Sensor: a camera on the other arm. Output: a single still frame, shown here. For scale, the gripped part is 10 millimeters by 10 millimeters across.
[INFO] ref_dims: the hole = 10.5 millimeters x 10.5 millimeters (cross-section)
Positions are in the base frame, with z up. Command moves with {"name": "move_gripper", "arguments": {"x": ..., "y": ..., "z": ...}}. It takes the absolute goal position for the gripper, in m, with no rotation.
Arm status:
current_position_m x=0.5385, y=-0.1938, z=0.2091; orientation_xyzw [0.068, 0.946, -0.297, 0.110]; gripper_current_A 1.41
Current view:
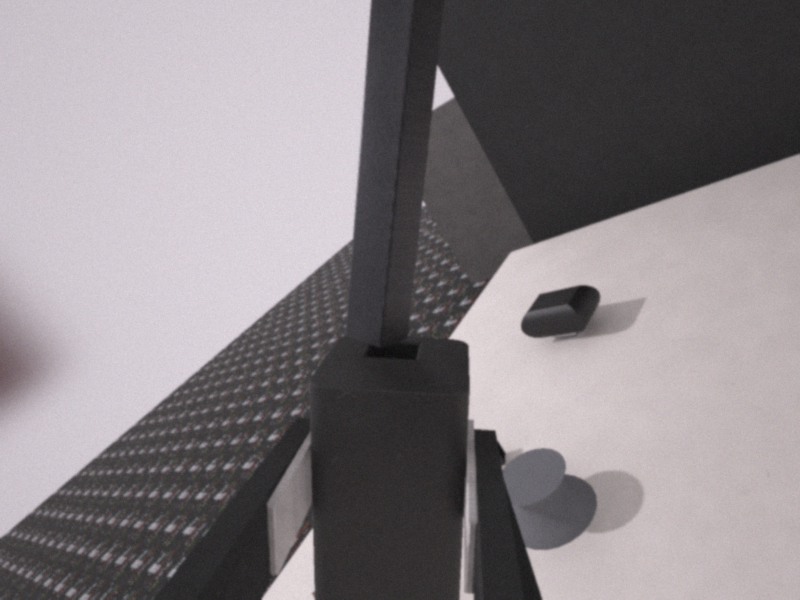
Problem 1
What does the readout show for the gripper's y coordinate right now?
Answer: -0.1938 m
